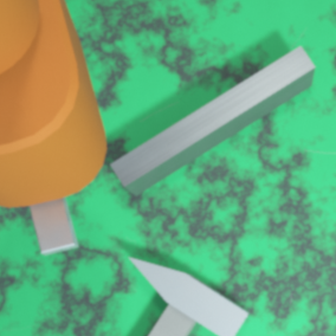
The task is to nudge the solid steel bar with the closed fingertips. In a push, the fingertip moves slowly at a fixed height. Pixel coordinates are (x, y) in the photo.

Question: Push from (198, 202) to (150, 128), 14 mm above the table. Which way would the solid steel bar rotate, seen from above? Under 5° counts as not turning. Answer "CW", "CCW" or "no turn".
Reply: CW
